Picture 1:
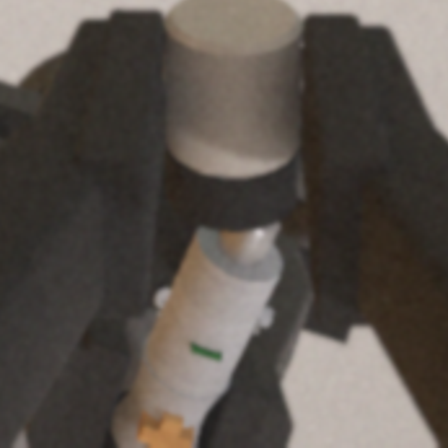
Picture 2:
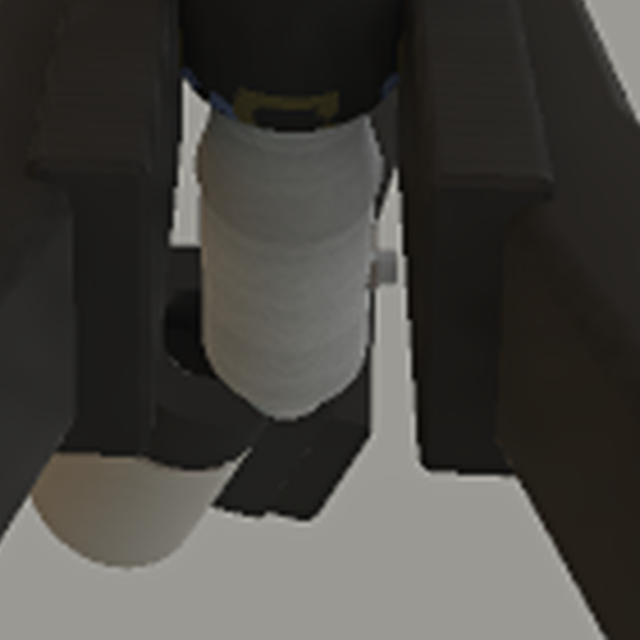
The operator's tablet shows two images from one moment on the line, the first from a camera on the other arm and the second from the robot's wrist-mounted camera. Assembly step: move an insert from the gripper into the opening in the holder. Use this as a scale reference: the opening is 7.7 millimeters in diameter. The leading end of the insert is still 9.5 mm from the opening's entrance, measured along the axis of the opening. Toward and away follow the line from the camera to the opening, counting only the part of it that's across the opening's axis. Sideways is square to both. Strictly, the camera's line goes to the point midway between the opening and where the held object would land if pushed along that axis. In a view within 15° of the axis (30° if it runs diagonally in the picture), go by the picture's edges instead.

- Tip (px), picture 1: [255, 214]
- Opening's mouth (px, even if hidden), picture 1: [231, 191]
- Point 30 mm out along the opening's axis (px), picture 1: [229, 390]
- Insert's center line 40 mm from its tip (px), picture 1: [152, 435]
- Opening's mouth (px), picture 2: [203, 332]
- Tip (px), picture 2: [284, 379]
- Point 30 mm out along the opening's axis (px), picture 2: [344, 110]
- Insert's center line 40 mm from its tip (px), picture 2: [290, 28]
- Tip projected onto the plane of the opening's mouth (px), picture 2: [240, 443]
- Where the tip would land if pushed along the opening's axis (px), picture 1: [257, 151]
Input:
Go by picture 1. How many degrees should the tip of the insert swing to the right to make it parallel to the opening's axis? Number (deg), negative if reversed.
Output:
-20
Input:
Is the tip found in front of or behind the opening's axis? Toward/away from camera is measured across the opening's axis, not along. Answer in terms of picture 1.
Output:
Behind
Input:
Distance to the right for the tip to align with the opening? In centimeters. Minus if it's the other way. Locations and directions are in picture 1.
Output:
-0.3
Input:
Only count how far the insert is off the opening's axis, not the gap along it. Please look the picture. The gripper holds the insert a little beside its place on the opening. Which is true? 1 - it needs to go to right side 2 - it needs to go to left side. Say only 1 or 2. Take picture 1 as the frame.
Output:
2
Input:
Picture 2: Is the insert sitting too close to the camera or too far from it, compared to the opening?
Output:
Too close
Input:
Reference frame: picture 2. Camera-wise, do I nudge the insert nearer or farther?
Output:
farther
